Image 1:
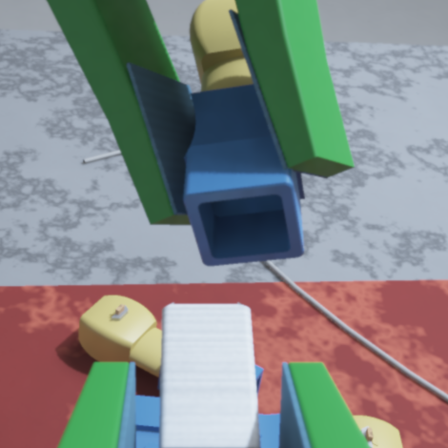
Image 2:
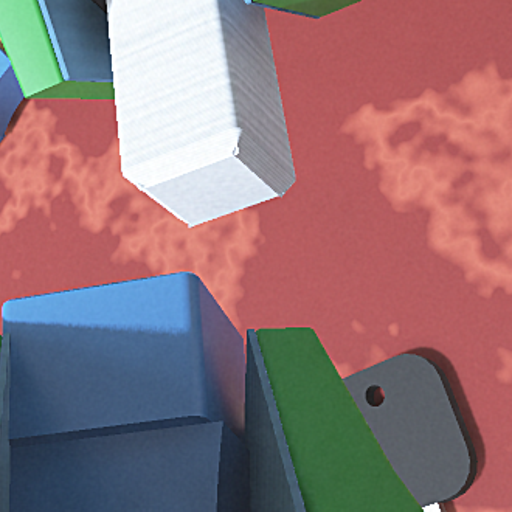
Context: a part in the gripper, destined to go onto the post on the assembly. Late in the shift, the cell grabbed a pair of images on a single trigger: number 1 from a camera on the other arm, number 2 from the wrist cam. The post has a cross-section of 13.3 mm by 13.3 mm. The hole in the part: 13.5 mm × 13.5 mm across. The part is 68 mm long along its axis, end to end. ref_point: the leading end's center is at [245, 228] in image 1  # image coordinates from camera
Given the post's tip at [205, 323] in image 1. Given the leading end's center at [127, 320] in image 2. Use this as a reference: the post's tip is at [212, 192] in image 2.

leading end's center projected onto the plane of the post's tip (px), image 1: [250, 294]
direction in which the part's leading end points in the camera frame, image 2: [-0.02, -0.84, 0.55]

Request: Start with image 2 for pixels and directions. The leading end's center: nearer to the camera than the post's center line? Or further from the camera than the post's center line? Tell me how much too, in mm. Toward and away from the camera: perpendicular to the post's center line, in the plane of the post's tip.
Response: nearer, 3 mm

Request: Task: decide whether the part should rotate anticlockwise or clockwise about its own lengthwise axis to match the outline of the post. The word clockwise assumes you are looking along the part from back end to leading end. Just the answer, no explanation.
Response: anticlockwise

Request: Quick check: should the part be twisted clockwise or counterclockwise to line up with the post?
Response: counterclockwise
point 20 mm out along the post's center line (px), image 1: [202, 232]
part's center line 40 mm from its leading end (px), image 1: [246, 86]

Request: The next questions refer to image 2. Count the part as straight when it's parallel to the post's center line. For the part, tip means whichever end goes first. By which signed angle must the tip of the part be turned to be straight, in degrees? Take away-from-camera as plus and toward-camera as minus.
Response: +2°
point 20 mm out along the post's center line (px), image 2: [239, 388]

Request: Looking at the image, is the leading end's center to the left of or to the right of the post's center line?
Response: left

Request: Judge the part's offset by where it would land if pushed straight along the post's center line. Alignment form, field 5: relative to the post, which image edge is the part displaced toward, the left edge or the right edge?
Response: Left edge

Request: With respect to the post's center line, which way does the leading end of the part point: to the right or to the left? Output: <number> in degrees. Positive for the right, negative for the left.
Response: 3

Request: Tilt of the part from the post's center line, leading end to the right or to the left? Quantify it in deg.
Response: right, 3°

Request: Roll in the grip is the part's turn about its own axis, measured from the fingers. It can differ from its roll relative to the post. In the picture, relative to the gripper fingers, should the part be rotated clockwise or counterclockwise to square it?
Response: It should be rotated clockwise.

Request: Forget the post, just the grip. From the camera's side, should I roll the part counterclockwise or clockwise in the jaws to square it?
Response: clockwise
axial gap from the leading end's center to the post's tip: 14 mm
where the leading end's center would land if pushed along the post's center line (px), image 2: [115, 185]

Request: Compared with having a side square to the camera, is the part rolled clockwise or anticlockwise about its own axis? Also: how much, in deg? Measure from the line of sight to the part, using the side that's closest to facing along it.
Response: anticlockwise, 18°
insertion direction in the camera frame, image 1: [0.00, 0.70, -0.72]
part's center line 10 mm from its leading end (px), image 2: [130, 432]
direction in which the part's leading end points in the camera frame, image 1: [-0.06, 0.69, -0.72]
